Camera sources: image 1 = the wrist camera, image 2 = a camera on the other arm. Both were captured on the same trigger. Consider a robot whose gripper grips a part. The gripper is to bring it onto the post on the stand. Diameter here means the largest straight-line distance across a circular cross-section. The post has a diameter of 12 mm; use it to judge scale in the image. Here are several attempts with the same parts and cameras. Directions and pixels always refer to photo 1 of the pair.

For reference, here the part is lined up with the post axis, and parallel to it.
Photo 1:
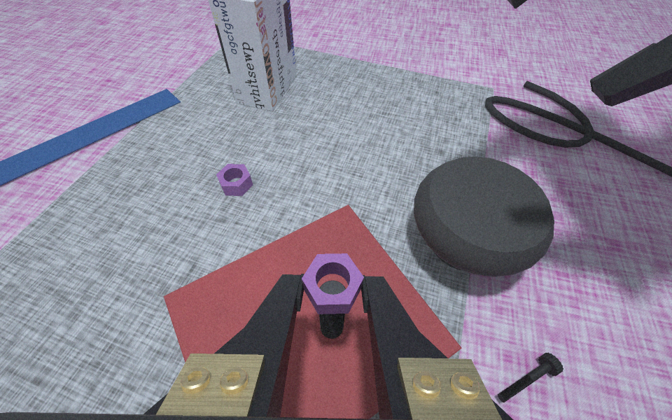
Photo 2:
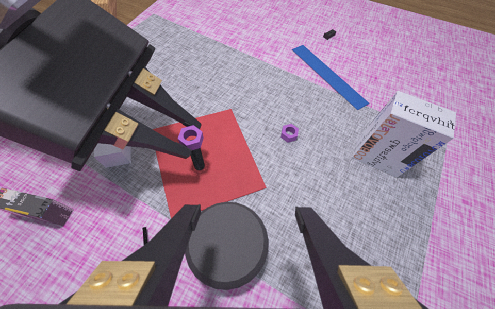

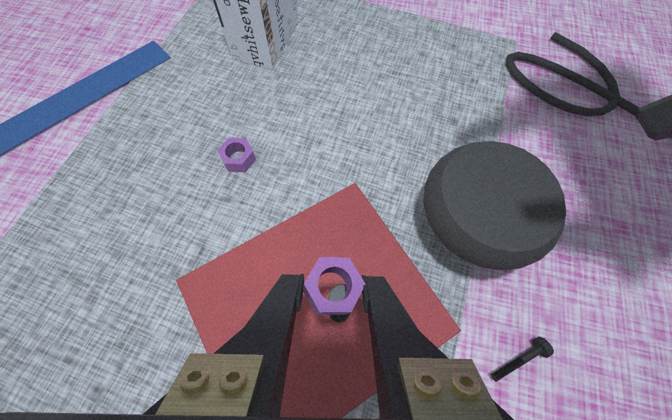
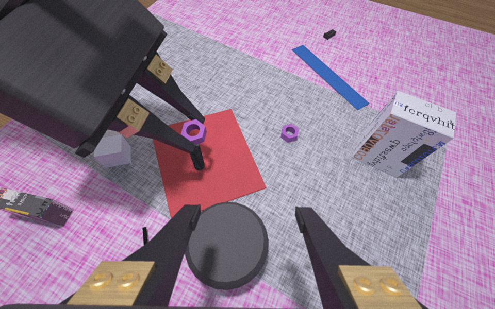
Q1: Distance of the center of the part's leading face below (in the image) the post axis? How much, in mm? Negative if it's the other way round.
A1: -2.3

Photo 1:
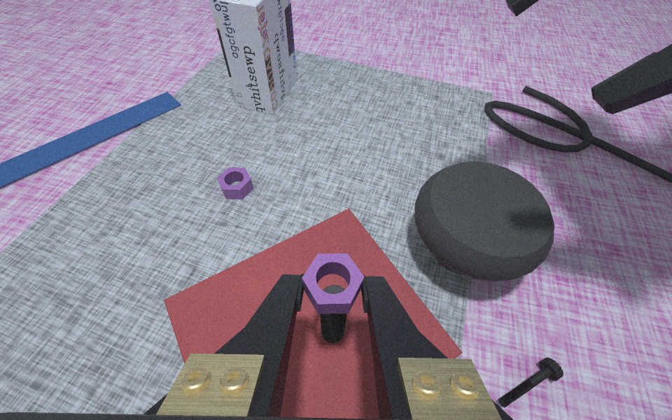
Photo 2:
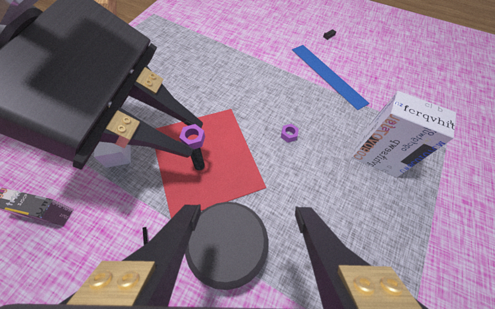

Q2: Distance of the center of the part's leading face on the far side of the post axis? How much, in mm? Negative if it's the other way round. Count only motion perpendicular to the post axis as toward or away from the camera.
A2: 1.4
